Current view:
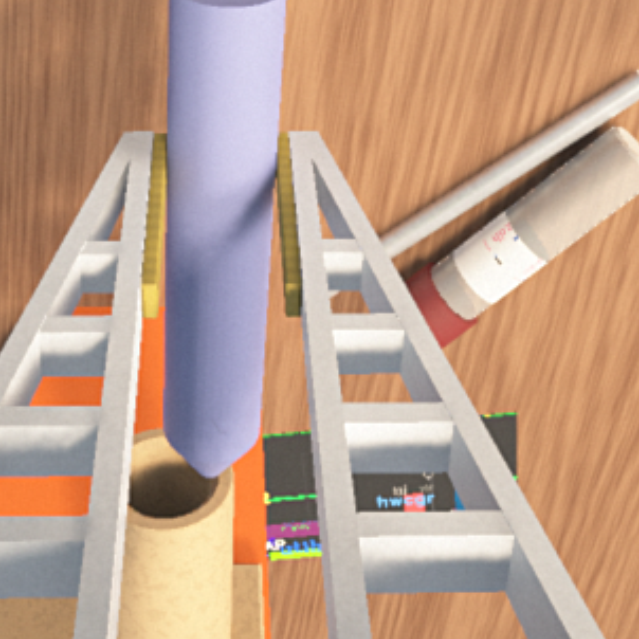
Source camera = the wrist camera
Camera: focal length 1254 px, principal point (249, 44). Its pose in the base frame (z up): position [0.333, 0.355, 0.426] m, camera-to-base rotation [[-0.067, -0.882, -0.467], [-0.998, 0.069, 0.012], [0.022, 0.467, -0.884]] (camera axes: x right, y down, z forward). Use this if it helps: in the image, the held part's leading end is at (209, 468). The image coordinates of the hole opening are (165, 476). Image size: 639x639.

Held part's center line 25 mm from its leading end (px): (214, 357)
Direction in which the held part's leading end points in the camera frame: [-0.04, 0.88, 0.46]
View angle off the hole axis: 43°
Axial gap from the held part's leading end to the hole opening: 6 mm
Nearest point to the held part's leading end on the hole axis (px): (165, 450)
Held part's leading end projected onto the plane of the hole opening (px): (209, 494)

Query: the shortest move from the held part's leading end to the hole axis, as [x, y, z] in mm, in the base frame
[0.7, 7.8, -4.2]

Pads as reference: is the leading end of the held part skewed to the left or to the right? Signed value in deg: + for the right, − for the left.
-2

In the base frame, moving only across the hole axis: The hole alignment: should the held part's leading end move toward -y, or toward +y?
+y

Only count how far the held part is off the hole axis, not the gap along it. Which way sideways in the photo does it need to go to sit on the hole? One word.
left

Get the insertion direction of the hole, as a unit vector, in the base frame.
[-1.00, 0.09, 0.00]

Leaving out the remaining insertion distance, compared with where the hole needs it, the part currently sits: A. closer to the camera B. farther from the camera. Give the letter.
A

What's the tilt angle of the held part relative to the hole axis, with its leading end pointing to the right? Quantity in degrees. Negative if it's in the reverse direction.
-1
